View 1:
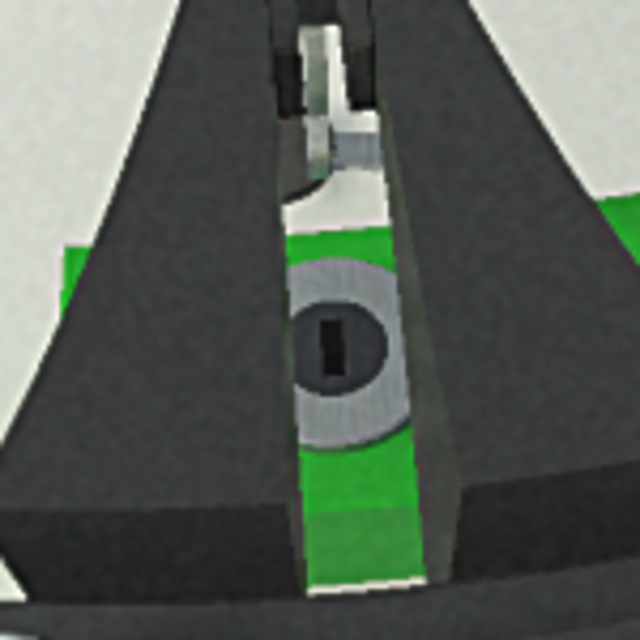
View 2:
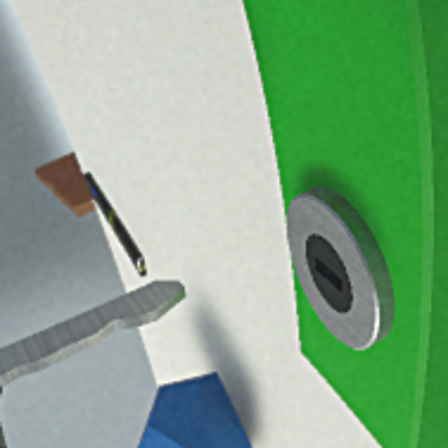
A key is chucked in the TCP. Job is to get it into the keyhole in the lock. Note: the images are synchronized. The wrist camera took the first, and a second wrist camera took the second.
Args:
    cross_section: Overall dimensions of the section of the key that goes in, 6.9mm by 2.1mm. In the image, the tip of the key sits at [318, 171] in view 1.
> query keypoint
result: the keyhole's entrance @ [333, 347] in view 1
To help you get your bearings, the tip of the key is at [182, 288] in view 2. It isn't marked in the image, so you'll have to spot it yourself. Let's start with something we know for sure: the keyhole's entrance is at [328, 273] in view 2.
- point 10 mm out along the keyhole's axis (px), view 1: [331, 310]
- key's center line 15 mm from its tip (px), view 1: [316, 93]
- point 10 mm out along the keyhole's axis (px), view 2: [274, 302]
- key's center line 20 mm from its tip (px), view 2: [68, 339]
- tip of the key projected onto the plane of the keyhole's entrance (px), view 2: [286, 237]
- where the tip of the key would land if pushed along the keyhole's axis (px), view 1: [324, 258]
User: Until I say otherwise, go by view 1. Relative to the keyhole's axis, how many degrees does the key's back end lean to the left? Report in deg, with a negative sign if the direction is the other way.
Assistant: -1.0
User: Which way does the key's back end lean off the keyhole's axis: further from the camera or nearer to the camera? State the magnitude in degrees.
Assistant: 0.6° nearer
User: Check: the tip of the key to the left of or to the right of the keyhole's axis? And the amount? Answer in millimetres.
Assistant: 0 mm
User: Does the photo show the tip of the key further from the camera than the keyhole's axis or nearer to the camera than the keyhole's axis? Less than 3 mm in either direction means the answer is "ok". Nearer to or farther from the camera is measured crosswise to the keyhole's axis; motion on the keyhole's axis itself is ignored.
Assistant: further
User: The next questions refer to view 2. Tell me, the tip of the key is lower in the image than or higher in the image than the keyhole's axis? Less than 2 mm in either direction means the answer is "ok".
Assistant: higher
